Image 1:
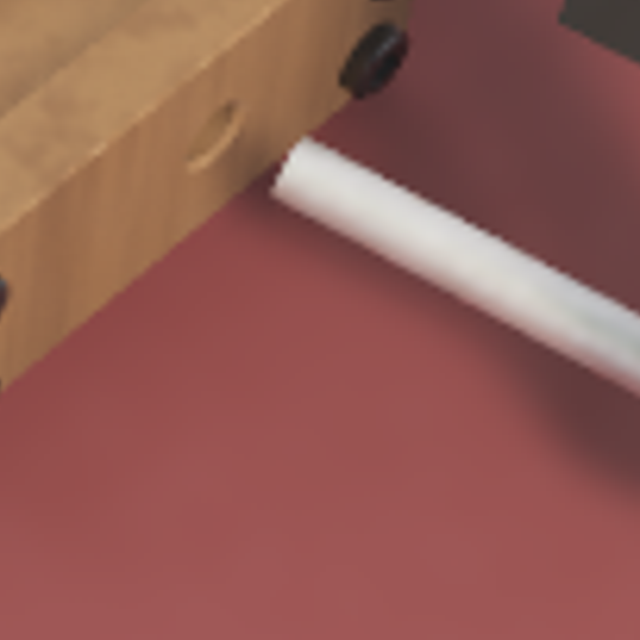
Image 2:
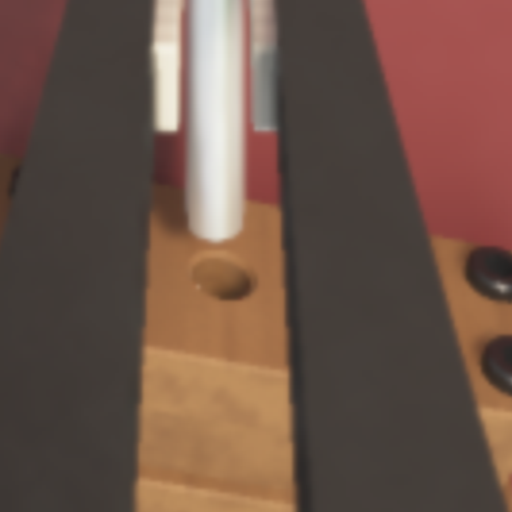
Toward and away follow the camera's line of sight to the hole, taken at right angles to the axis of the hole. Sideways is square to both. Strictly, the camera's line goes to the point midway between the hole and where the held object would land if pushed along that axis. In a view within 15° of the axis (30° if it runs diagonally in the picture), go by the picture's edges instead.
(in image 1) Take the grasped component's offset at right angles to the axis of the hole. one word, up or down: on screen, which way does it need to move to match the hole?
down
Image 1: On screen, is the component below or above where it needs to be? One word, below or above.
above
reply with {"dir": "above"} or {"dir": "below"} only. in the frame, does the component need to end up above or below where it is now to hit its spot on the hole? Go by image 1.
{"dir": "below"}
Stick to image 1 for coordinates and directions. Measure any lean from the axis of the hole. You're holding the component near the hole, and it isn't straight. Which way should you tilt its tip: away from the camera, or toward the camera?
away
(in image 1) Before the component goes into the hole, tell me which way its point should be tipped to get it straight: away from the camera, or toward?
Away
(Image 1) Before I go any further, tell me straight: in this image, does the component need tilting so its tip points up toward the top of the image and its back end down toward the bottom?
Yes
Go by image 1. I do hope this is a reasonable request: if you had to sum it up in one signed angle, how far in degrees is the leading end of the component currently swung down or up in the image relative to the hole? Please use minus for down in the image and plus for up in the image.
-10°
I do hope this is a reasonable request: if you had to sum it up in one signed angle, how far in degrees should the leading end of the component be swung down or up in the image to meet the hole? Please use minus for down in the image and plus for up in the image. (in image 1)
+10°
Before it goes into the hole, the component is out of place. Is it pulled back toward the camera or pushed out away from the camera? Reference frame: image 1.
Pushed out
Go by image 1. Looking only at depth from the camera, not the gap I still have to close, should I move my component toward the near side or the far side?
Toward the near side.
